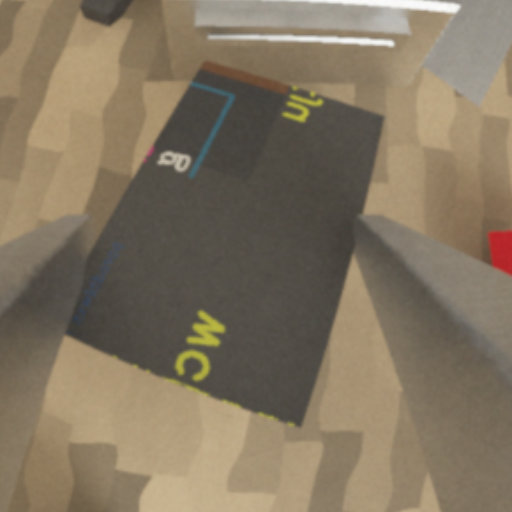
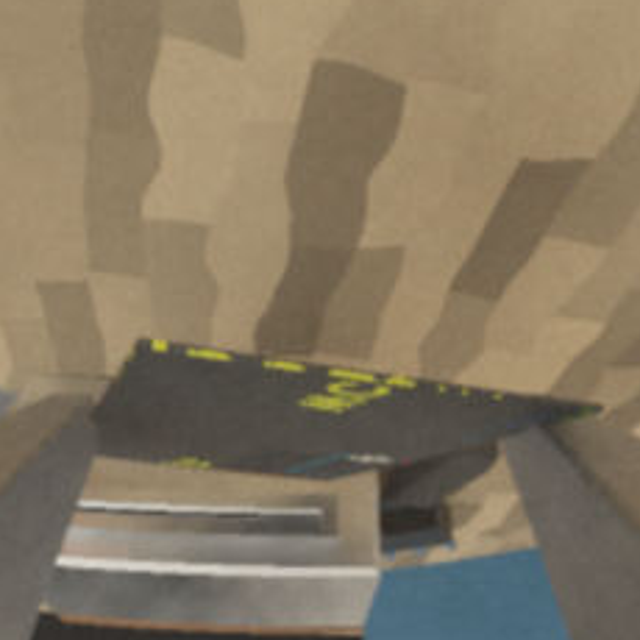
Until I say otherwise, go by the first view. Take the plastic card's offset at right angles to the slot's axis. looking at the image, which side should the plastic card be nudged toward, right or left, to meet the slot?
right

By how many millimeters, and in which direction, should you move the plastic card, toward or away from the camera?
4 mm toward the camera

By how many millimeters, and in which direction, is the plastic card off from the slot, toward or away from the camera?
4 mm away from the camera

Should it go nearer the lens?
Yes

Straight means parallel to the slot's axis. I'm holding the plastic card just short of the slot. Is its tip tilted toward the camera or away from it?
Away from the camera.

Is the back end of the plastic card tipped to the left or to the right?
left

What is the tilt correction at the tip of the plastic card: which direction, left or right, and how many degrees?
Left, 17°
